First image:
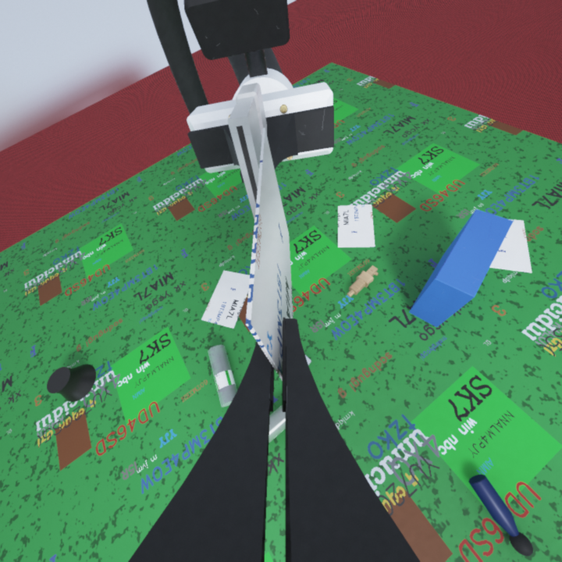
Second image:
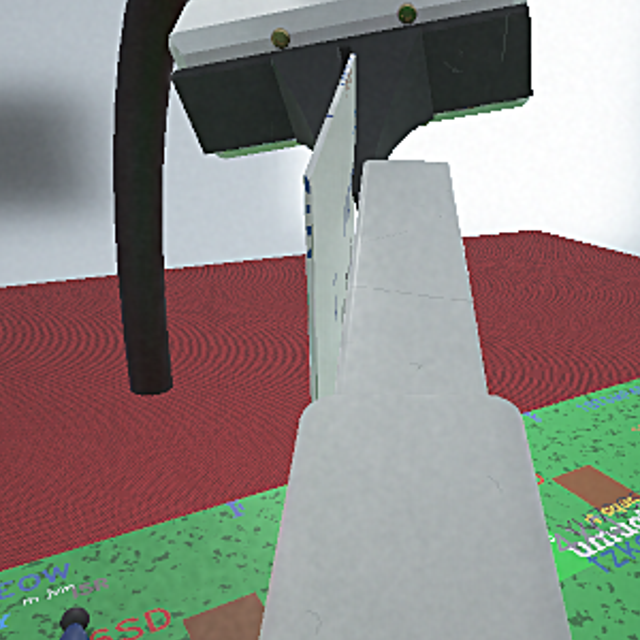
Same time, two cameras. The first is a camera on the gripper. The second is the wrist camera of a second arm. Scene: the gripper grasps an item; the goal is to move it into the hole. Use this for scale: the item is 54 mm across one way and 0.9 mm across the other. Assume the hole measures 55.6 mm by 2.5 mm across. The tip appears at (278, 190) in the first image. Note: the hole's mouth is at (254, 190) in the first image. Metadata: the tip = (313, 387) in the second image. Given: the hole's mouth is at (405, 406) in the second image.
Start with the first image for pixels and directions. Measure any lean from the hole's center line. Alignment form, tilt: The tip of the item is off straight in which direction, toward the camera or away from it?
The tip is off straight by 3.4° toward the camera.
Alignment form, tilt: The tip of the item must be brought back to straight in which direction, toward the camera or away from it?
The tip must be brought back 3.4° away from the camera.
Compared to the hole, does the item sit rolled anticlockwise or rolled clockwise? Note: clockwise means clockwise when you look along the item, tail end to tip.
Anticlockwise
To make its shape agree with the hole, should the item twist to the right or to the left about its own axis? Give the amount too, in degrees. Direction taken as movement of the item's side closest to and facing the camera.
2.5 deg right
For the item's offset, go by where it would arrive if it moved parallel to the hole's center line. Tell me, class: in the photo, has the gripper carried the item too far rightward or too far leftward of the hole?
It has carried it too far rightward.
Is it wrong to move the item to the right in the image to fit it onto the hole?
Yes
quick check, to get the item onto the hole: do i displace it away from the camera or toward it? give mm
away from the camera, 3.3 mm
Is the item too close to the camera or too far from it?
Too close
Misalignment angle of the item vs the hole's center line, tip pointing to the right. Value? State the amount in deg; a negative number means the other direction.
-1.2
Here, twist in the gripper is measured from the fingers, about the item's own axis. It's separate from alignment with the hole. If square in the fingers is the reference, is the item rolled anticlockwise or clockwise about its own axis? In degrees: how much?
12.6 deg anticlockwise
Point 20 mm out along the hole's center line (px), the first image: (251, 212)
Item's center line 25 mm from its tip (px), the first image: (278, 223)
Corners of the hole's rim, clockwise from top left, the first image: (236, 126), (242, 125), (268, 235), (264, 236)
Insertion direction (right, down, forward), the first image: [0.00, -0.74, 0.68]
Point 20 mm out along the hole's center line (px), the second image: (404, 318)
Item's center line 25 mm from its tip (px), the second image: (330, 297)
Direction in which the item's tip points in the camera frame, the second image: [0.01, 0.54, -0.84]
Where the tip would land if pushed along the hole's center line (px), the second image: (310, 405)
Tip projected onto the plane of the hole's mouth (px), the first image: (278, 186)
